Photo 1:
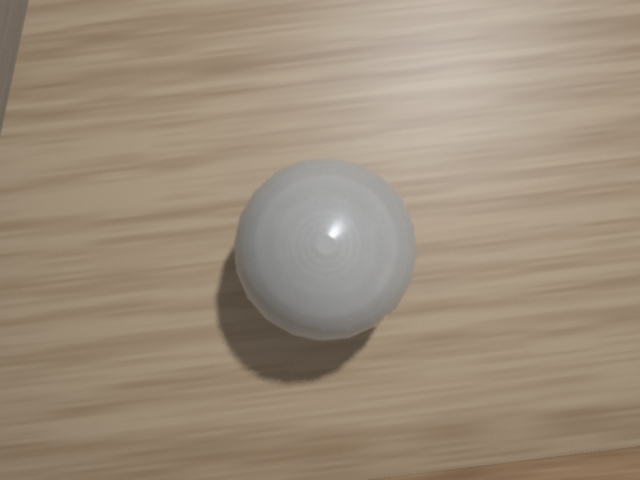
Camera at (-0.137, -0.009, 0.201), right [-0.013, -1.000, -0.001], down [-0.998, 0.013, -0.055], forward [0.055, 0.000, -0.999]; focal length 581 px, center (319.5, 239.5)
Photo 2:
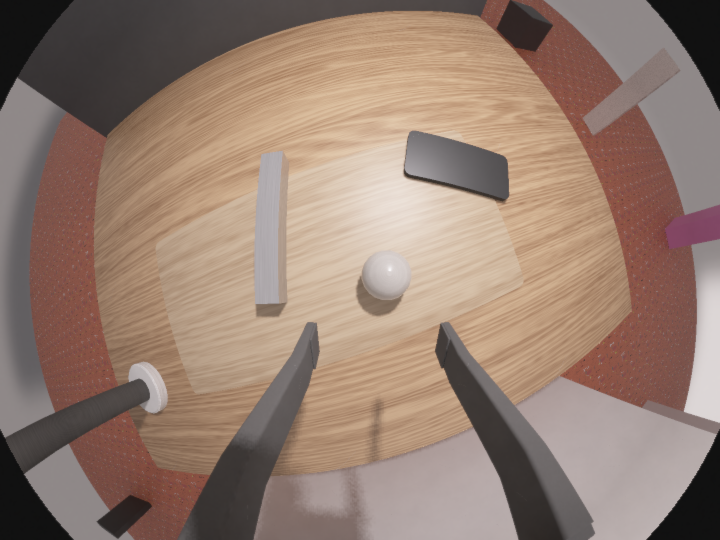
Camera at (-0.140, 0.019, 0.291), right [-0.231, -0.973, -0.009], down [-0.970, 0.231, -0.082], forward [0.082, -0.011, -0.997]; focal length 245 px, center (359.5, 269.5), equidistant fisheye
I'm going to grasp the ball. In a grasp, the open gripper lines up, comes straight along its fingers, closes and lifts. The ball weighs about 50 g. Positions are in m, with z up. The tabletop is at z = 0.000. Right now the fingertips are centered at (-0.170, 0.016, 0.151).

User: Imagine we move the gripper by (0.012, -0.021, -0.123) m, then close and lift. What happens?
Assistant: It slips out as the fingers close.
